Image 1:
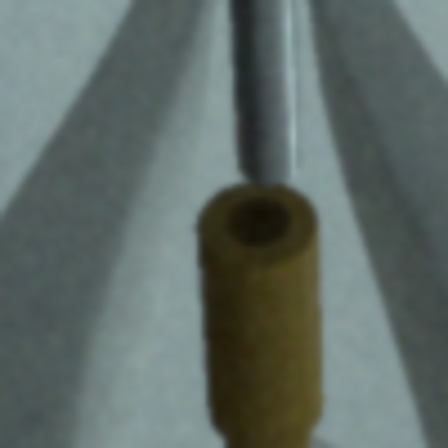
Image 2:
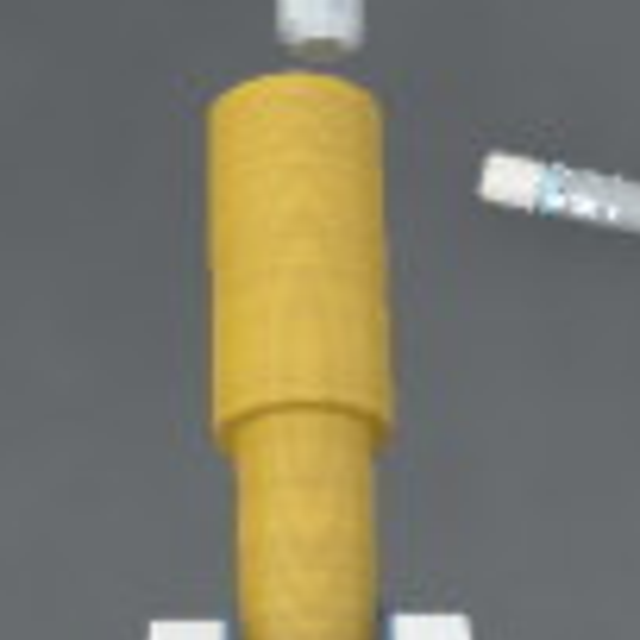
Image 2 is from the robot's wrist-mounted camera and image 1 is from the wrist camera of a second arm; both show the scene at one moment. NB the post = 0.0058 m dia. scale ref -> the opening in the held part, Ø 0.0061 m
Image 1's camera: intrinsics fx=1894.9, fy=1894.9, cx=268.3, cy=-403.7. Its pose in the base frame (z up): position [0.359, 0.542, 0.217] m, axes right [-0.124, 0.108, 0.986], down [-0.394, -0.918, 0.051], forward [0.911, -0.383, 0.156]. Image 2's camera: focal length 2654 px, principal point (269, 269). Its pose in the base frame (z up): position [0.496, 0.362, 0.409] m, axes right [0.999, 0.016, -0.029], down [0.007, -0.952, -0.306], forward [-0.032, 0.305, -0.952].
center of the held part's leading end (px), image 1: (257, 221)
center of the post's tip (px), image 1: (269, 171)
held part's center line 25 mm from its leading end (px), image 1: (266, 418)
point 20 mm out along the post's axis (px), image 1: (275, 333)
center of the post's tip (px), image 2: (321, 50)
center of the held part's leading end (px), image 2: (294, 113)
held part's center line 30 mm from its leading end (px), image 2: (306, 542)
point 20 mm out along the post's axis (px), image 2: (330, 324)
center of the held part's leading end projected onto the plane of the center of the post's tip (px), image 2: (293, 62)
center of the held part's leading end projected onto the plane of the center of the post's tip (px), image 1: (255, 188)
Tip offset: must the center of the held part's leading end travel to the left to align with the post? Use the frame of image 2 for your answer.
no
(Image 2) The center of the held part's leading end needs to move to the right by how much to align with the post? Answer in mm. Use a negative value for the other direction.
1.9
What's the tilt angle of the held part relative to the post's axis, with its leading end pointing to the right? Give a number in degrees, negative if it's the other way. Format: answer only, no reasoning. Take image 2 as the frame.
0
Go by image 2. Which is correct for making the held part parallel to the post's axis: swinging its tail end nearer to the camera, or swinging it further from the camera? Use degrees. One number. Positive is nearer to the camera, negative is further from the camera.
0
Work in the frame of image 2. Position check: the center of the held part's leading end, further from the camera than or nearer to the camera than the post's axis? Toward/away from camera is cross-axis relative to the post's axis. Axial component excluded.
further
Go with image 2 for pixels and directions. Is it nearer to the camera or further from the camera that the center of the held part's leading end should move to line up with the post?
nearer
